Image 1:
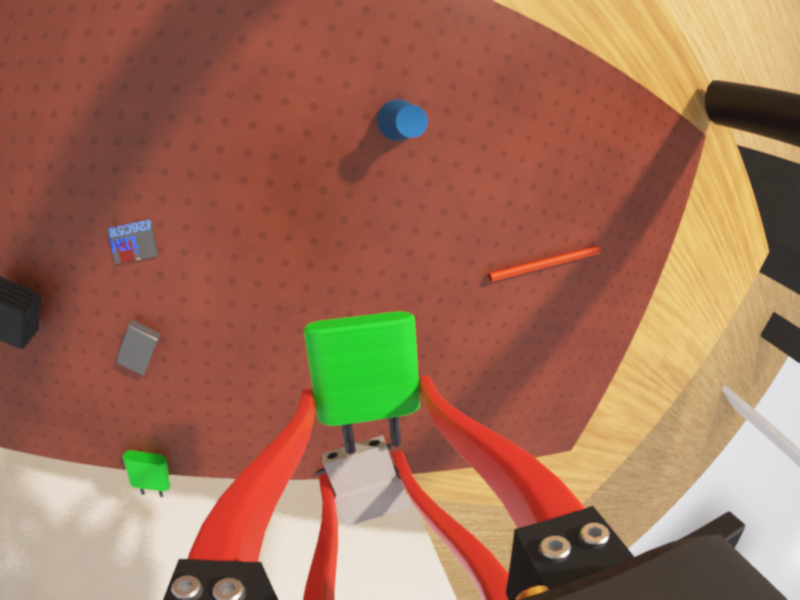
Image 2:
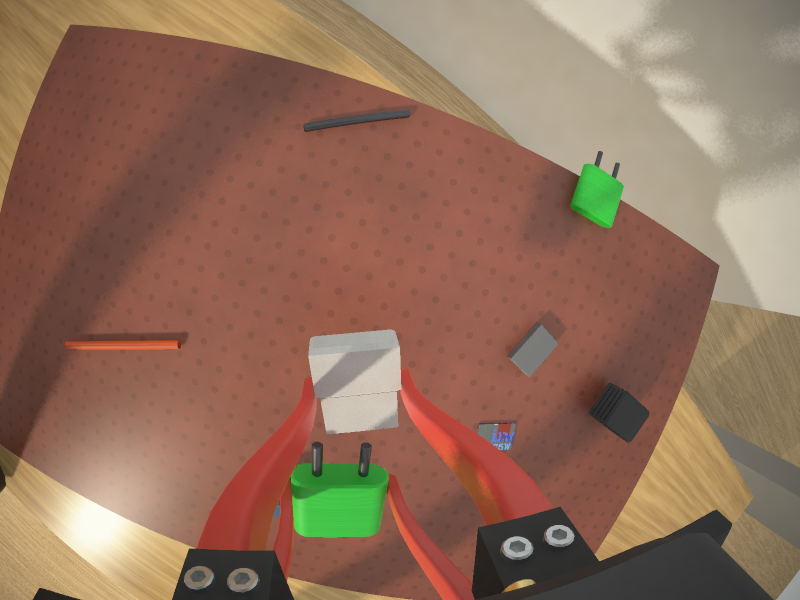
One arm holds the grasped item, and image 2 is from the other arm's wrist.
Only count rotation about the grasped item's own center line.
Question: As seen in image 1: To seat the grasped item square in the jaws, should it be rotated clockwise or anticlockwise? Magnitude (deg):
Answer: Clockwise, 5°

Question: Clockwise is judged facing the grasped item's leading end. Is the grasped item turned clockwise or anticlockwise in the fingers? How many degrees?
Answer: Clockwise, 5°

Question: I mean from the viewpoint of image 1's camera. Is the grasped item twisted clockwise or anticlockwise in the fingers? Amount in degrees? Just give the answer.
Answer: Anticlockwise, 5°

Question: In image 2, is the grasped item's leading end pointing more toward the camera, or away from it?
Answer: Toward

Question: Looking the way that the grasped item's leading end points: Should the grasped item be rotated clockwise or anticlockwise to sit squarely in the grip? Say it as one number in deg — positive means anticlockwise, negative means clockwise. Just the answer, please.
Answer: -5
